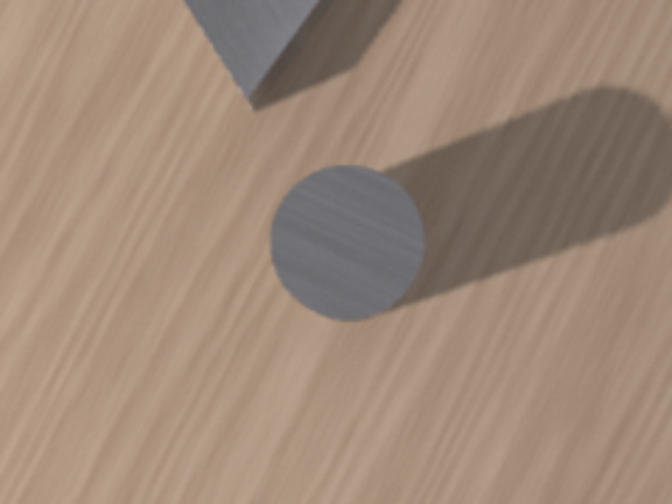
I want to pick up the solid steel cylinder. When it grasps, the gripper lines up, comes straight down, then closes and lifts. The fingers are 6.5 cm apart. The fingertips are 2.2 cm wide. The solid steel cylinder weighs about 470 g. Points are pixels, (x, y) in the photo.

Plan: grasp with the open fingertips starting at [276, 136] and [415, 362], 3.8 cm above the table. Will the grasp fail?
No.
